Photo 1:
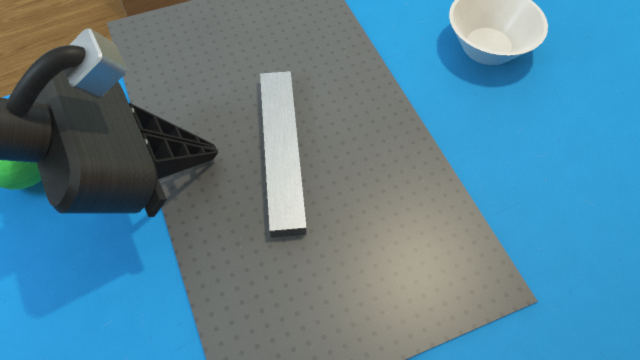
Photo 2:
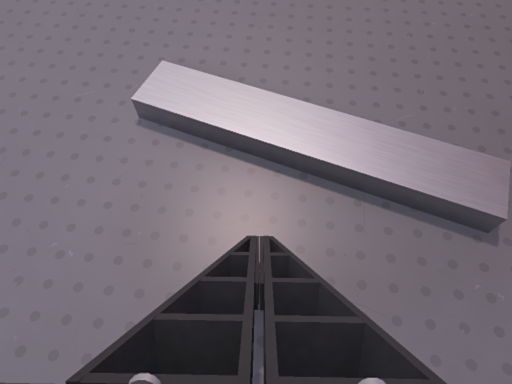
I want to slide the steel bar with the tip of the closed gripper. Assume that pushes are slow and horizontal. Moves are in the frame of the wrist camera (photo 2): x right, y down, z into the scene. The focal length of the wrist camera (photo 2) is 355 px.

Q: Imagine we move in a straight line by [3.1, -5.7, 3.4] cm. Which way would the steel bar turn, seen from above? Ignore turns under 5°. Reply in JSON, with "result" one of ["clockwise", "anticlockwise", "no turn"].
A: {"result": "anticlockwise"}
